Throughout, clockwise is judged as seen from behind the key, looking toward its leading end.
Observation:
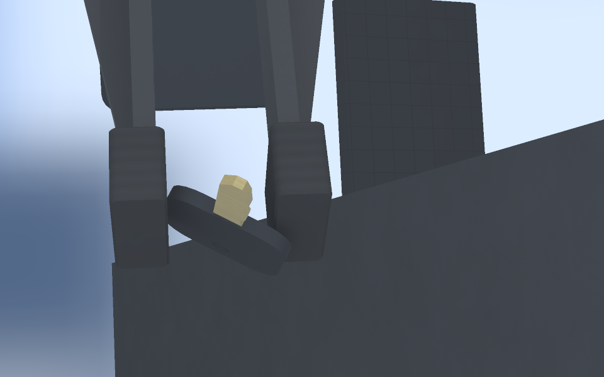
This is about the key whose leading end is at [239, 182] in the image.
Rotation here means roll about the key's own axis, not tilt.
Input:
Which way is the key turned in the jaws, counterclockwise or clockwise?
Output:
Counterclockwise
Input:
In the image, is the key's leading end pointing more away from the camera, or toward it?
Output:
Toward
